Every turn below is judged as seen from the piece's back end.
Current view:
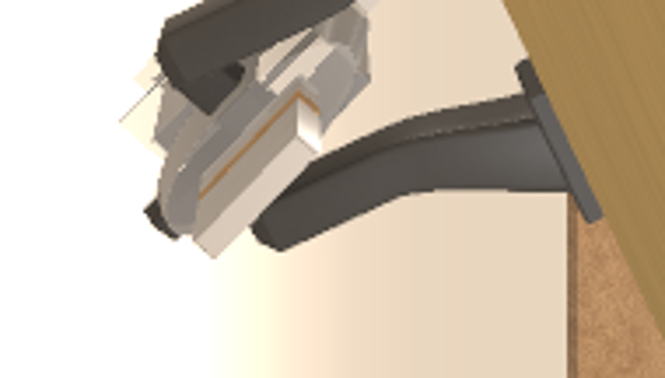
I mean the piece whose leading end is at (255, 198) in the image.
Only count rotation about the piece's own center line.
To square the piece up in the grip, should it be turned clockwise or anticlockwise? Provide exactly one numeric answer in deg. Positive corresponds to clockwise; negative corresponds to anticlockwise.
-21
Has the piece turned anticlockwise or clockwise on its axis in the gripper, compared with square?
Clockwise
